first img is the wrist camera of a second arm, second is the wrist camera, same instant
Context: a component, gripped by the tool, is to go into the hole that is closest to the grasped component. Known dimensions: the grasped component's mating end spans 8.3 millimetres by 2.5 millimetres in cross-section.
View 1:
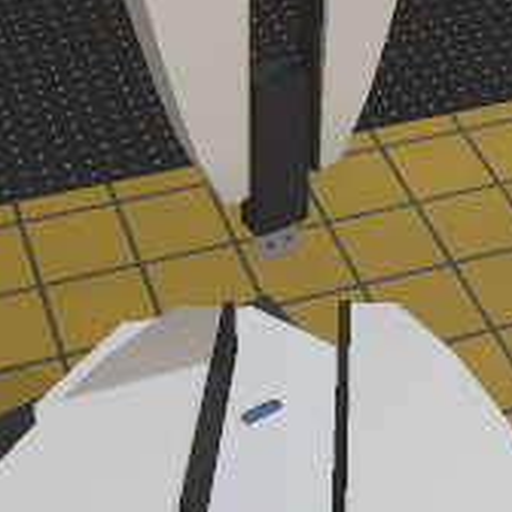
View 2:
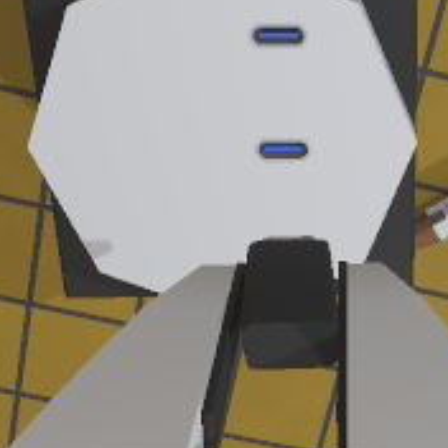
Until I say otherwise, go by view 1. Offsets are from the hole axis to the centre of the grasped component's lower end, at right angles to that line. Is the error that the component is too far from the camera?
Yes
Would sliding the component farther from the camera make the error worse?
Yes
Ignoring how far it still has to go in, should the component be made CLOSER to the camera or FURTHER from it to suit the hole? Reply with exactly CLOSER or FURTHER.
CLOSER
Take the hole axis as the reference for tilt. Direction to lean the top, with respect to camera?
Toward the camera.
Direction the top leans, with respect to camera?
Away from the camera.
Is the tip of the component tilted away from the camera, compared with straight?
No
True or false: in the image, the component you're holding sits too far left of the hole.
False
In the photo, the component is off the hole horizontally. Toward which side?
The right side
